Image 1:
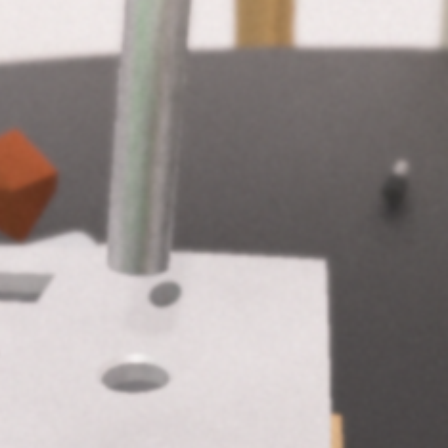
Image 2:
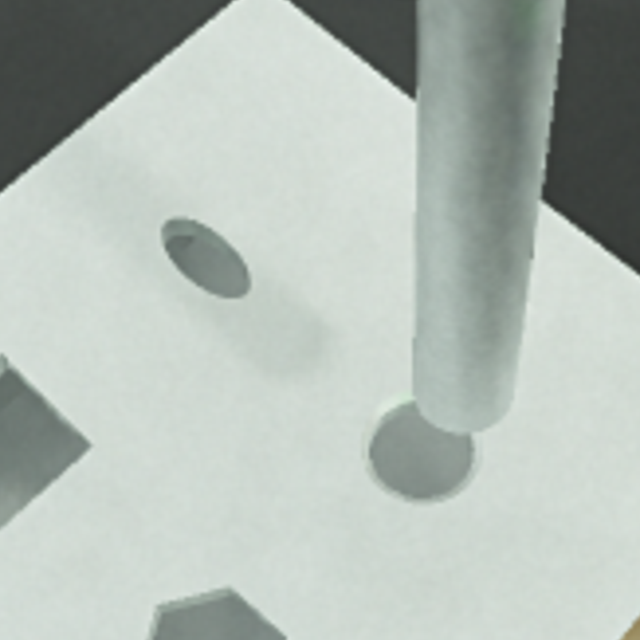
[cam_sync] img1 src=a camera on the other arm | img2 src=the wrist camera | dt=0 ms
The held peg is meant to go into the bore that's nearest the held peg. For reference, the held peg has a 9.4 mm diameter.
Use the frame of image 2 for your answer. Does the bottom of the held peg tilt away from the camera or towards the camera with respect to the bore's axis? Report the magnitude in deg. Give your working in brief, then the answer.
If it were straight, the held peg would be seen about 20° from end-on
It's seen about 27° from end-on
Its rear end leans 27 - 20 = 7° away from the camera, so its bottom points towards the camera
Answer: Towards, 7°

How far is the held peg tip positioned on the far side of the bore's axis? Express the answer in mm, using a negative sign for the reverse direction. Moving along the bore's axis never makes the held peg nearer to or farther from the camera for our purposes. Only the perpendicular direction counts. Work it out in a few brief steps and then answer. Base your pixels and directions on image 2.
Image 2: bottom at (463, 391), bore at (422, 446)
Image 1: bottom at (137, 269), bore at (135, 373)
Let g be the gap along the axis, d the offset away from image 2's camera, and s the offset to the right in image 2
s ≈ 2.7 mm
In image 2 it looks 5.8 mm out along the axis: 0.31 g + 0.95 d - 0.03 s = 5.8
In image 1 it looks 15.5 mm out along the axis: 0.87 g + 0.15 d - 0.47 s = 15.5
Solving: g = 19.3 mm, d = -0.1 mm
Answer: -0.1

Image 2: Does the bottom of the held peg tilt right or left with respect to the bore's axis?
Right
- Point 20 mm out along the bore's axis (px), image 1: (131, 258)
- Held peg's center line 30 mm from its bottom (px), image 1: (152, 67)
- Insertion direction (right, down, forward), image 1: [0.00, 0.87, 0.49]
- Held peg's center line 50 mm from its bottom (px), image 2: (488, 42)
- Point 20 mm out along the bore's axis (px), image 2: (435, 382)
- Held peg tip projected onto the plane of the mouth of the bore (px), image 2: (447, 452)
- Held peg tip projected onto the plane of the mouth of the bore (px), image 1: (140, 380)
